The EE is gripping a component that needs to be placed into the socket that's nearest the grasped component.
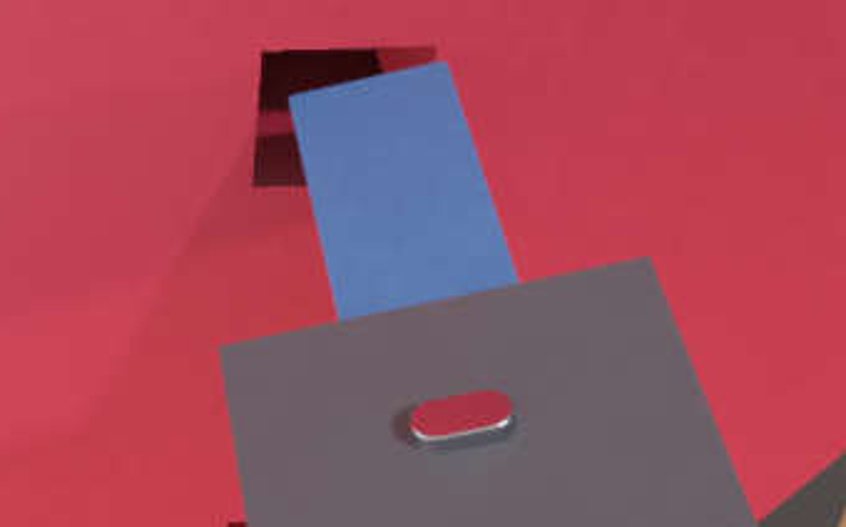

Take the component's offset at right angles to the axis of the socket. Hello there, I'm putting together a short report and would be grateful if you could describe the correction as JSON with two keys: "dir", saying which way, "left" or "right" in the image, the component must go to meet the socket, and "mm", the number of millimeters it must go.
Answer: {"dir": "left", "mm": 1.6}
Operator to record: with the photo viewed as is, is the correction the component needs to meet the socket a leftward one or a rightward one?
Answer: Leftward
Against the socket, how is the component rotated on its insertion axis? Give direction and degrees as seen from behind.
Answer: Anticlockwise 15°
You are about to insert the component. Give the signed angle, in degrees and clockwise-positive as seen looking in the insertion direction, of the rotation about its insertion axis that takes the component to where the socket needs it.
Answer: +15°
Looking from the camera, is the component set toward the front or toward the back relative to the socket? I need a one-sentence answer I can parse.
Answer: It is set toward the back.
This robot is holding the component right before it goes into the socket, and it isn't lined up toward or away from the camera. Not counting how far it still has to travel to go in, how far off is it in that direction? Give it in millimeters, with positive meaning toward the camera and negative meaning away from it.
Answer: -0.6 mm
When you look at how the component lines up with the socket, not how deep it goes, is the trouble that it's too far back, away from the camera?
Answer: Yes
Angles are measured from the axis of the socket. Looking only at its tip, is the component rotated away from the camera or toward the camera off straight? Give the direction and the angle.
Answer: Toward the camera, 5°
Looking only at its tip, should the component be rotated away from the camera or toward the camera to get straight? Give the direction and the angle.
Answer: Away from the camera, 5°
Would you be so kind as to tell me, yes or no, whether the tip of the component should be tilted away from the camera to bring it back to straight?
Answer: Yes
